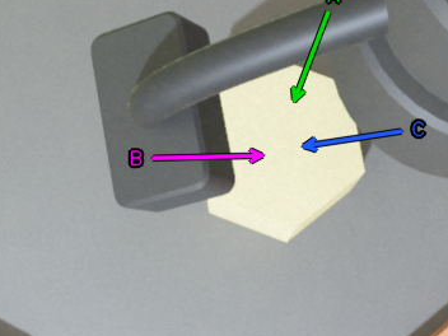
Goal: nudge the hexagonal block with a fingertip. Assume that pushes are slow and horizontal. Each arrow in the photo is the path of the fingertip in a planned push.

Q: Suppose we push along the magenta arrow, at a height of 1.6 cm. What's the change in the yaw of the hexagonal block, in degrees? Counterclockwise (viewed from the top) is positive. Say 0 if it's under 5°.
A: 0

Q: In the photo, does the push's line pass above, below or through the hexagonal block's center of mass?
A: Through it
